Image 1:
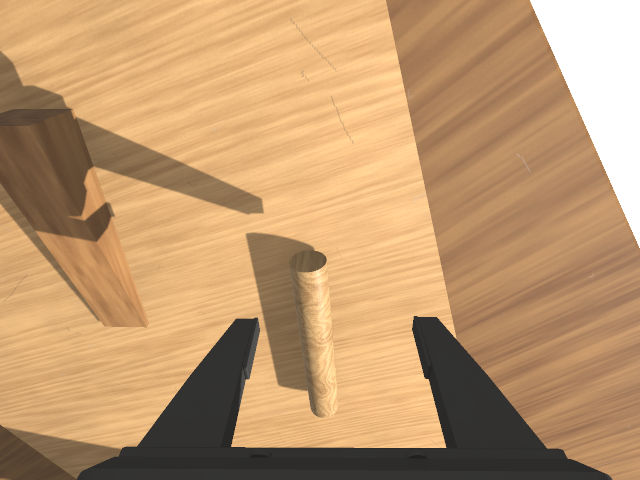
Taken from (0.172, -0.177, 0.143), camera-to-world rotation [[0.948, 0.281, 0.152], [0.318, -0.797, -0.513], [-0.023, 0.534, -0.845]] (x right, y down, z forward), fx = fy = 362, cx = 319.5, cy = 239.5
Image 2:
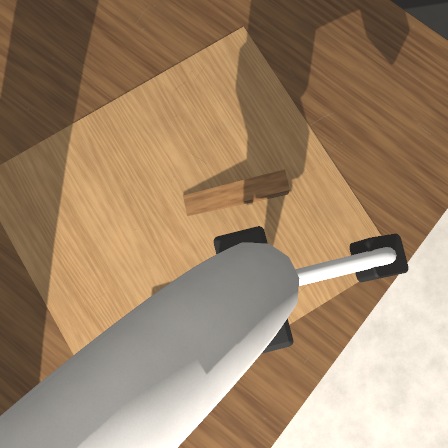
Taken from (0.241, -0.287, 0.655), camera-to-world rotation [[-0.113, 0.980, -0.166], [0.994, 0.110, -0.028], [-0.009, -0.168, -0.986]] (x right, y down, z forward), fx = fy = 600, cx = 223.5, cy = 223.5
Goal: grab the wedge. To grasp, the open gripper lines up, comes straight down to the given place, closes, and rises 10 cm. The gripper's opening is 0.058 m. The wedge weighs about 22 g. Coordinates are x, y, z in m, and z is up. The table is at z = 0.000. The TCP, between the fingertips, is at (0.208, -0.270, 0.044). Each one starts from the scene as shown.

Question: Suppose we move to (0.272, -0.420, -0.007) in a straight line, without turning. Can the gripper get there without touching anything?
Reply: No.

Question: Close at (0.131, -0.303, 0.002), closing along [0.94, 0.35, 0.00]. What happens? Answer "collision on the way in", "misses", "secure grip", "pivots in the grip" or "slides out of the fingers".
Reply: collision on the way in

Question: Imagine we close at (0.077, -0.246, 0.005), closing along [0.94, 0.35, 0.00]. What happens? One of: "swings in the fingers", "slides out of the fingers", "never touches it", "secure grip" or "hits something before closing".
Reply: secure grip

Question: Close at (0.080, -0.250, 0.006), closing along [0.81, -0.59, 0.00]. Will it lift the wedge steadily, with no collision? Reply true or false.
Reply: false

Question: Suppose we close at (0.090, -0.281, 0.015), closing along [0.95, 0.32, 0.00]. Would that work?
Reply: Yes

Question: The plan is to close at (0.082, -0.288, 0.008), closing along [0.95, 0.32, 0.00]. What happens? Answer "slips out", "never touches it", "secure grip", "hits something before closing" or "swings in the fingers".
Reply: secure grip

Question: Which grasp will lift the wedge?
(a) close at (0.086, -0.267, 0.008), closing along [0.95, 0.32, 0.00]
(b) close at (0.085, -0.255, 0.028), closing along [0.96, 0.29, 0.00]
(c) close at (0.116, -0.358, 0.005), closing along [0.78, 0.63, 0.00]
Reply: (a)

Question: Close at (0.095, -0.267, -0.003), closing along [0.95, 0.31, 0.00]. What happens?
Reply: A finger hits the table on the way in.
